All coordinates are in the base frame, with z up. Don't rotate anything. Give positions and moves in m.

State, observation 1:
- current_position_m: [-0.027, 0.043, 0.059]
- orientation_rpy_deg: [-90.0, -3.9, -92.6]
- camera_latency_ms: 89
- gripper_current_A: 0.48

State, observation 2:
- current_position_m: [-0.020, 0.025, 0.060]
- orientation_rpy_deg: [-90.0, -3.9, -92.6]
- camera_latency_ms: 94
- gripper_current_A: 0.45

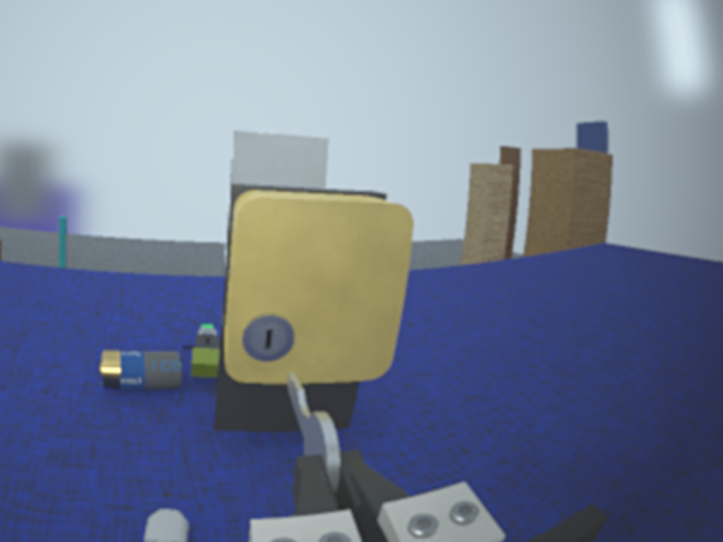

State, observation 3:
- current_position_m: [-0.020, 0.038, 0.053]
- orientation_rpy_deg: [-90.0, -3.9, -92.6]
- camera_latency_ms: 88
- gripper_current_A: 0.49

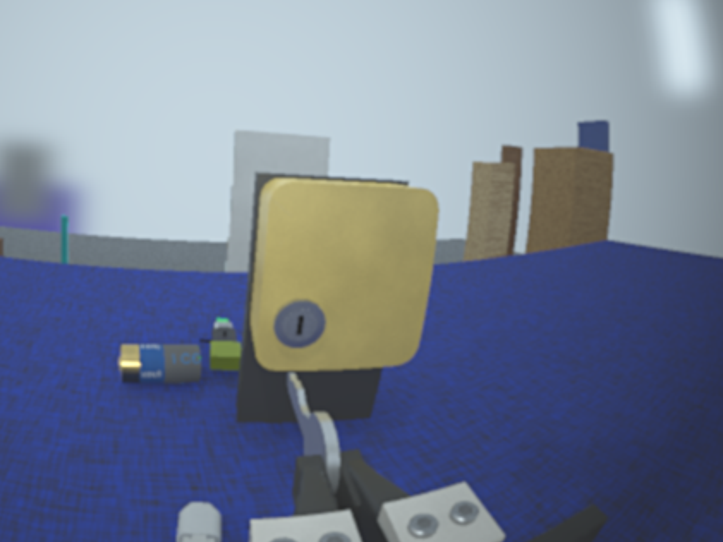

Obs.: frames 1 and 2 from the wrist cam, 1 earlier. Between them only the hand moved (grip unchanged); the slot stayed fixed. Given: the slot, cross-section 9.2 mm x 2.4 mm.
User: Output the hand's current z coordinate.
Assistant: 0.053 m
